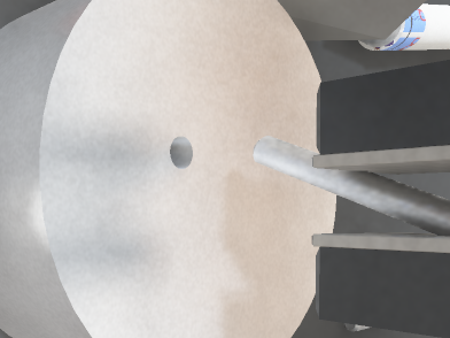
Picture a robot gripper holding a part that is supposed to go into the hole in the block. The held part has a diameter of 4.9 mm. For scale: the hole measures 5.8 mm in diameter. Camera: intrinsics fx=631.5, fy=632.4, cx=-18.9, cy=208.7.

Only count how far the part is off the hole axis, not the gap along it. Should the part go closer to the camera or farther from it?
Closer

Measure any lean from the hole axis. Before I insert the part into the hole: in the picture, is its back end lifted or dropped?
Dropped
